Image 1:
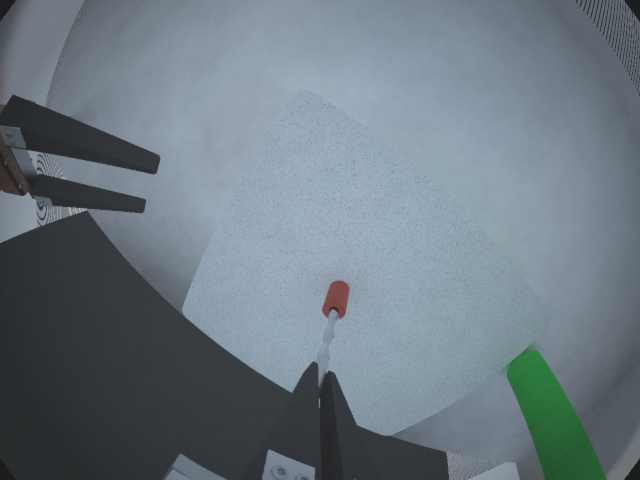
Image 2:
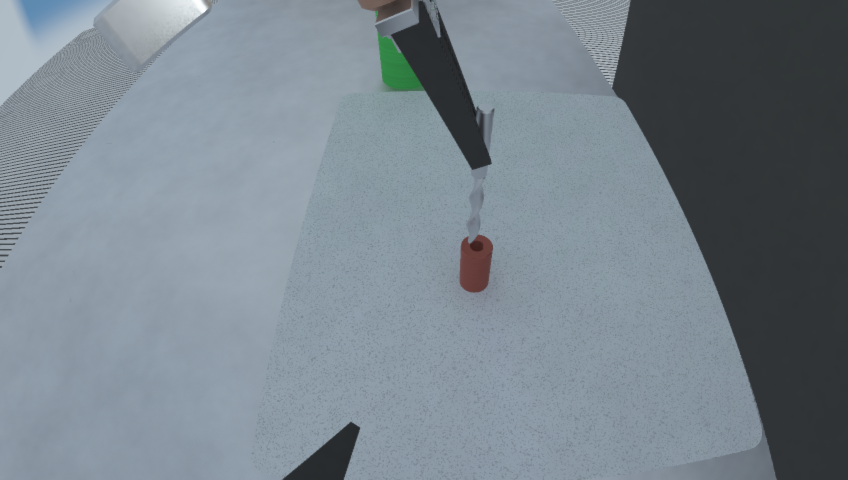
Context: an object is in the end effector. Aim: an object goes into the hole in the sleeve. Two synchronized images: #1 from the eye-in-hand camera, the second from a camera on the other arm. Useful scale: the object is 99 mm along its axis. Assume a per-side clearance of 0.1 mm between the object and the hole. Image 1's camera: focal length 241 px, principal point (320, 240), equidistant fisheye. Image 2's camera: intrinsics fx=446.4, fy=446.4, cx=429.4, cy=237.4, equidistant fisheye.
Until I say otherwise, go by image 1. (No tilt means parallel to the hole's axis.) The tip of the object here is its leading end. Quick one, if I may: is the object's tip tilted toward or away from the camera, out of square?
Toward
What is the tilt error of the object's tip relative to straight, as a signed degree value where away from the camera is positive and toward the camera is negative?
-2.0°
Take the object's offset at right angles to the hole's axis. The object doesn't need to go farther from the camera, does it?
Yes, it does.
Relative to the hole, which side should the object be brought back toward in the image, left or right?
Left
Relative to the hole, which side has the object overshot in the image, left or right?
Right
